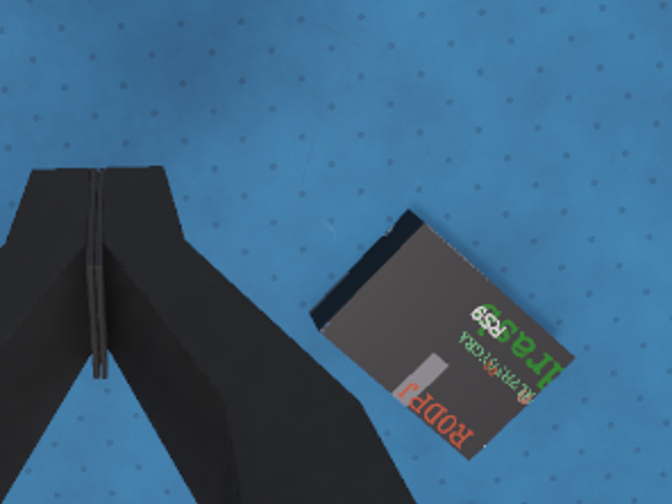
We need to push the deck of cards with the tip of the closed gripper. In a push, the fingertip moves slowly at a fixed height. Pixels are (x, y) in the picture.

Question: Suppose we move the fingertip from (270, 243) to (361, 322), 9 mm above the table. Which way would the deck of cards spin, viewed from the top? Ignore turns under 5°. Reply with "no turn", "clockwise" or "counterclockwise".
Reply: counterclockwise
